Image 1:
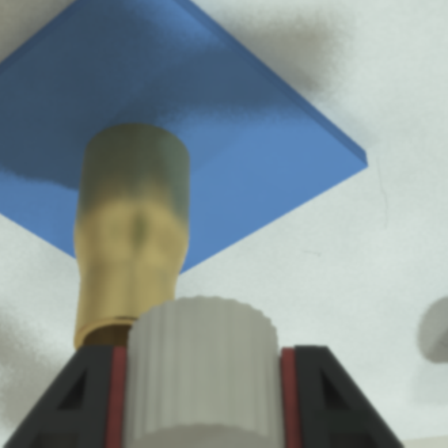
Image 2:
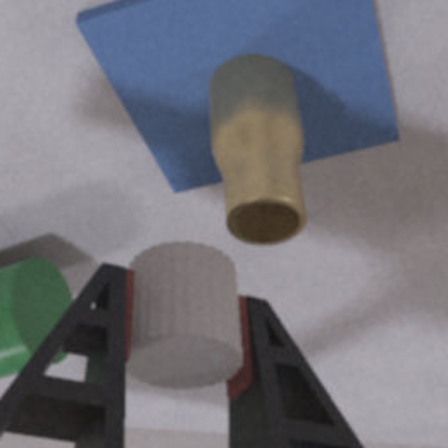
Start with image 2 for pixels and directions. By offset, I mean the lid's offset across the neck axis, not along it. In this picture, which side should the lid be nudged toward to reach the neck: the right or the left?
It should be nudged toward the right.
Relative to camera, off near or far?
Far
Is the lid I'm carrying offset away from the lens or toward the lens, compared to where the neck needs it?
It's offset away from the lens.
